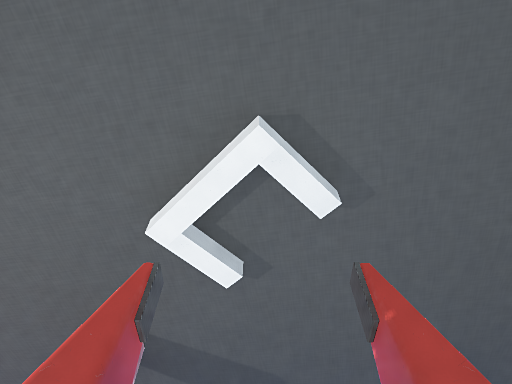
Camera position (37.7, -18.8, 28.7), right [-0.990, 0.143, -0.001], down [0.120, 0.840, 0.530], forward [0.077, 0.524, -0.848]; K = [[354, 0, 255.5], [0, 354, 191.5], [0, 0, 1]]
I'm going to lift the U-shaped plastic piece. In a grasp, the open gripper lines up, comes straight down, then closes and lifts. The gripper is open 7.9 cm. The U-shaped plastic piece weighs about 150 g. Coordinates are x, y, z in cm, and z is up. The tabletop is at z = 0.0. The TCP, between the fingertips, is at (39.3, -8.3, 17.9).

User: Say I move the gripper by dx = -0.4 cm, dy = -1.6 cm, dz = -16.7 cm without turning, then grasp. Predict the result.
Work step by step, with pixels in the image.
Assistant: Open fingertips: (209, 105) and (308, 105)
Their height above the table: 1.2 cm
Way in: clear.
Between the pads: nothing. They close 0.6 cm to the side of it.
Answer: The fingers miss it, and close on air.

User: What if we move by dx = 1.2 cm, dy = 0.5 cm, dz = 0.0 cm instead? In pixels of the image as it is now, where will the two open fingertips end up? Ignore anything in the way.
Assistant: (139, 283) and (323, 283)

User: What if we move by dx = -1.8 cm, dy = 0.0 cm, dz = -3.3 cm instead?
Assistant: (213, 219) and (373, 219)
